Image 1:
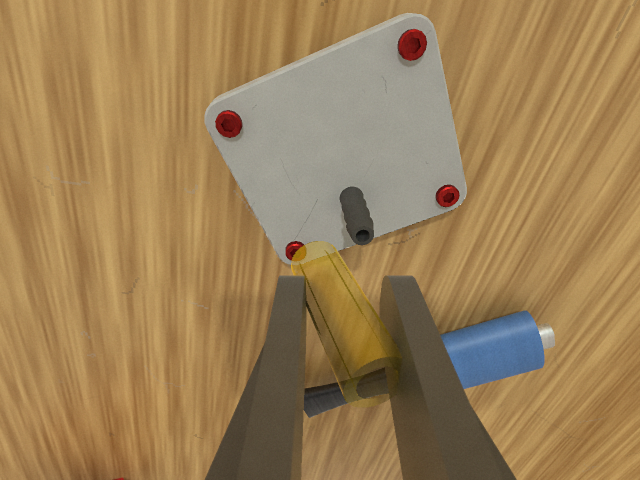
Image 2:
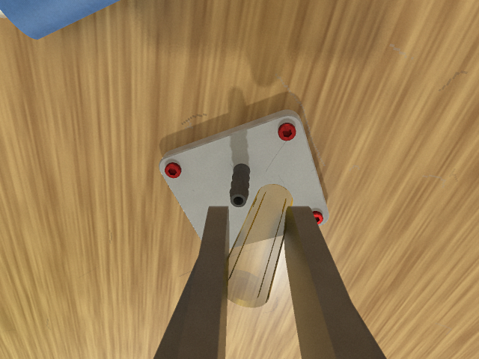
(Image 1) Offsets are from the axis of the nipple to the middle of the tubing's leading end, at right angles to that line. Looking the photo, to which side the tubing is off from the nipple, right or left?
Left
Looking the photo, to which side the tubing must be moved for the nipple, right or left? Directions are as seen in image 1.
Right
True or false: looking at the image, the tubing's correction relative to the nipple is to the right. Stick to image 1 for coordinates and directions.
True
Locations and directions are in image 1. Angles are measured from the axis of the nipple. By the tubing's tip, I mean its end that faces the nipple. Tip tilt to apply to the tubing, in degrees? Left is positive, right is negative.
-14°
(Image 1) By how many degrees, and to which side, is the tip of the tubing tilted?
14° to the left
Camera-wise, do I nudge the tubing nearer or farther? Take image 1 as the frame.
nearer
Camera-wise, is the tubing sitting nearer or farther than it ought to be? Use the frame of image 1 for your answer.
farther
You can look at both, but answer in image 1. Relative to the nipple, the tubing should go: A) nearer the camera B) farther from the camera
A
